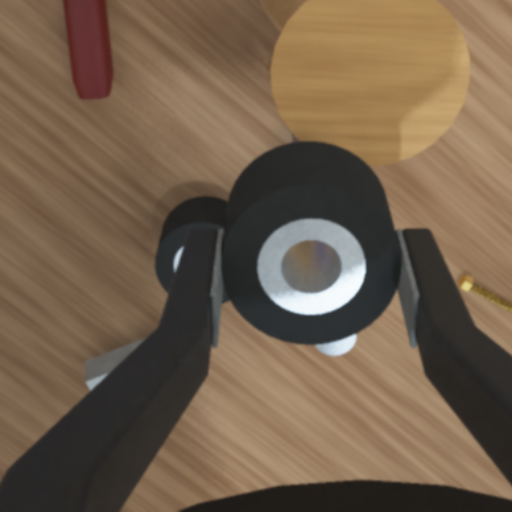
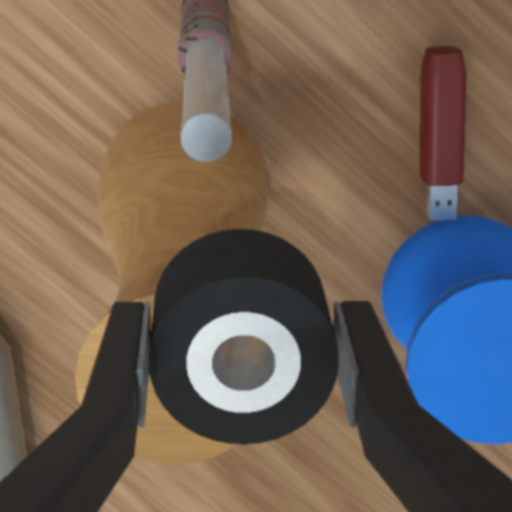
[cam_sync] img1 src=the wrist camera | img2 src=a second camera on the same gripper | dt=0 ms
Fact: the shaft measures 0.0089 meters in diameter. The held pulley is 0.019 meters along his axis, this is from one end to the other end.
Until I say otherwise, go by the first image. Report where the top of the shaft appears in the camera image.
(334, 336)
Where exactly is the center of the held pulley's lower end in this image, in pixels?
(307, 214)
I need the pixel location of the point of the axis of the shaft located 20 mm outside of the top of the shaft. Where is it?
(341, 401)
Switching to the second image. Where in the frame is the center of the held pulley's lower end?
(239, 305)
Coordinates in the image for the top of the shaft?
(206, 138)
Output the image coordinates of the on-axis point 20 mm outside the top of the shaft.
(206, 179)
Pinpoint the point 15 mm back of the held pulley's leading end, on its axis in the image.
(242, 349)
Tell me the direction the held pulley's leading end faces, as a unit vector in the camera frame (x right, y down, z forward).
[0.00, -0.29, 0.96]
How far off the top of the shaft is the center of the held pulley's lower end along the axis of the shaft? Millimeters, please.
4.7 mm
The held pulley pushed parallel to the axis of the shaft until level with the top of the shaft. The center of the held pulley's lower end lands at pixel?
(238, 292)
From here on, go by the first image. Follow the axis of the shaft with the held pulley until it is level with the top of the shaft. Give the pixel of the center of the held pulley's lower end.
(306, 202)
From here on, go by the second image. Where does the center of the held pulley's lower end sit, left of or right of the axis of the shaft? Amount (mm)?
right, 4.5 mm
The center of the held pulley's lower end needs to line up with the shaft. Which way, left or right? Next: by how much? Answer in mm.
left, 4.5 mm
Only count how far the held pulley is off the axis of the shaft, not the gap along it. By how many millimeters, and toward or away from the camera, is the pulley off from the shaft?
30.5 mm away from the camera.
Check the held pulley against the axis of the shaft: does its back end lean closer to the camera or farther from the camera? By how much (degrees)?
0 degrees
